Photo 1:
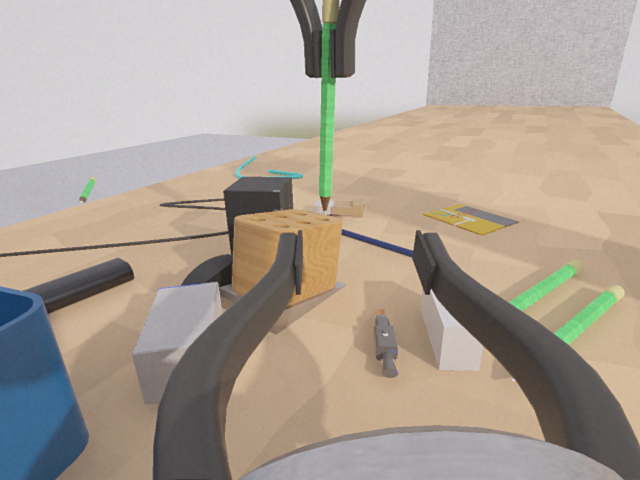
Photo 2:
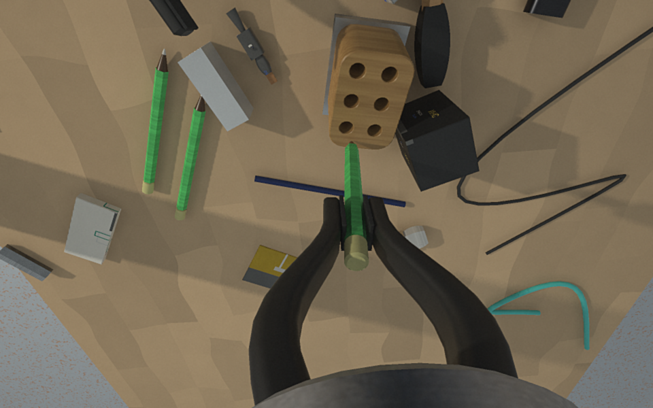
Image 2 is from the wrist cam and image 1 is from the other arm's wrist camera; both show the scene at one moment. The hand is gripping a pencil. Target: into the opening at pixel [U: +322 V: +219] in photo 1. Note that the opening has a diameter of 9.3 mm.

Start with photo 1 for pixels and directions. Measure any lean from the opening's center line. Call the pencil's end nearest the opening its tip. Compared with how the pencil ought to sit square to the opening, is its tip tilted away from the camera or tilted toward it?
Away from the camera

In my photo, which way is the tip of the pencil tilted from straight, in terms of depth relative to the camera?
Away from the camera

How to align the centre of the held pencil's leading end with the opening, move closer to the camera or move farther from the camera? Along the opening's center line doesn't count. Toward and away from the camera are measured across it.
Closer

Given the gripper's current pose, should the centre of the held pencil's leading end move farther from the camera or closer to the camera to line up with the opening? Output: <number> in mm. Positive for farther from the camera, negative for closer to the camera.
-10.3

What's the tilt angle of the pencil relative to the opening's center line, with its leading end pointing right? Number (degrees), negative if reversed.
3.5

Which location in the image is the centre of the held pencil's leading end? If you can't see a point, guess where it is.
(324, 215)

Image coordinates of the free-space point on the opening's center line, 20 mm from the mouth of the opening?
(325, 187)

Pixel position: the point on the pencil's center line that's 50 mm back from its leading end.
(326, 139)

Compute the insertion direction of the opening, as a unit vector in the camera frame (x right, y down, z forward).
[-0.09, 0.97, 0.24]

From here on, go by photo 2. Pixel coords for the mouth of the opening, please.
(346, 128)

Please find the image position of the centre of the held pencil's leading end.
(351, 141)

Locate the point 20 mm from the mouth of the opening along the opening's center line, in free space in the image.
(348, 145)

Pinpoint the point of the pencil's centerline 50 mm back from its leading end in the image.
(352, 173)

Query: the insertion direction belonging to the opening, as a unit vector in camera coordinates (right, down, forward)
[0.00, -0.71, 0.71]

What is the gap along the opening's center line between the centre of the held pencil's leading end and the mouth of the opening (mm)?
0.8 mm

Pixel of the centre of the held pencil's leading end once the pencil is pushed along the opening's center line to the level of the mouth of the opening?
(351, 140)

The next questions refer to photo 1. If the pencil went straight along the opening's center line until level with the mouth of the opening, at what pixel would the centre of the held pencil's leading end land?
(324, 216)

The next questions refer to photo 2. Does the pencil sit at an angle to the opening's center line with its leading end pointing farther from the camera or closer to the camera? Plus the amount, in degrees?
Farther, 14.3 degrees

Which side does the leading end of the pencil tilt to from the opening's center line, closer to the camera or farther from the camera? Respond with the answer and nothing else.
Farther

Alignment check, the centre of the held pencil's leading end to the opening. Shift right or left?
Left

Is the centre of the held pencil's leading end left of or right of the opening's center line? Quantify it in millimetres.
Right, 2.4 mm
